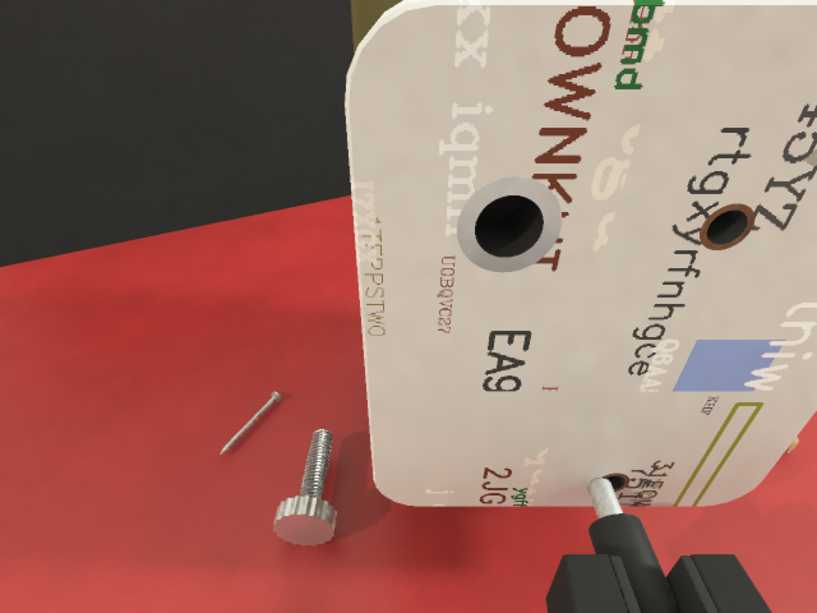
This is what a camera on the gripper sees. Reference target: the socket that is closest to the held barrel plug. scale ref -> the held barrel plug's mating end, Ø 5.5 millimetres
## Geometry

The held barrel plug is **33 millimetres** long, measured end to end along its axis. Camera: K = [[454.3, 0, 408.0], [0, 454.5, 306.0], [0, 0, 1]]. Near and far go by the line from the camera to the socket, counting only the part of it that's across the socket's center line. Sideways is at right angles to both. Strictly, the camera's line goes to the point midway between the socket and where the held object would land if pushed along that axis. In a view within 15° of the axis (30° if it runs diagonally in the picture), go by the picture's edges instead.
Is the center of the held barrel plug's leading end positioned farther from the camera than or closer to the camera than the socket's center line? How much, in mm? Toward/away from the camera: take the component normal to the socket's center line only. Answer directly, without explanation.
closer, 2.0 mm
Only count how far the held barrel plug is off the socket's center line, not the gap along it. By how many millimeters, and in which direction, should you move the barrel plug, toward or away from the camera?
2.0 mm away from the camera
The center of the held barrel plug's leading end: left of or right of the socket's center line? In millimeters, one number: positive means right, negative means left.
-3.1
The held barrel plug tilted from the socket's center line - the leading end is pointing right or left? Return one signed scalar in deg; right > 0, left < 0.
0.0
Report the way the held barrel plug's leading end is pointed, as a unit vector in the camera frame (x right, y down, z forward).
[0.00, -0.58, 0.81]
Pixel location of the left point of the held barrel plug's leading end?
[589, 484]
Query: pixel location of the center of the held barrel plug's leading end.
[597, 482]
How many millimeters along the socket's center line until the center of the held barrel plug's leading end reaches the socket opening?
0.1 mm
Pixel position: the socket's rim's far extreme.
[614, 489]
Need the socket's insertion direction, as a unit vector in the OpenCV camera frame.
[0.00, -0.58, 0.81]
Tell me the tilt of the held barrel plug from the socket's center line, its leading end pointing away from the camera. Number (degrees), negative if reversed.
0.0
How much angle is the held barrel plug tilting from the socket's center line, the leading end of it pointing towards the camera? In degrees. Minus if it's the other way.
0.0
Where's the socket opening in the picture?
[612, 482]
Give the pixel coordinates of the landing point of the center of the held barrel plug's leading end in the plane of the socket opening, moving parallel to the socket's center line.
[597, 481]
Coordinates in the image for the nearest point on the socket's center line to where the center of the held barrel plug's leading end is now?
[612, 483]
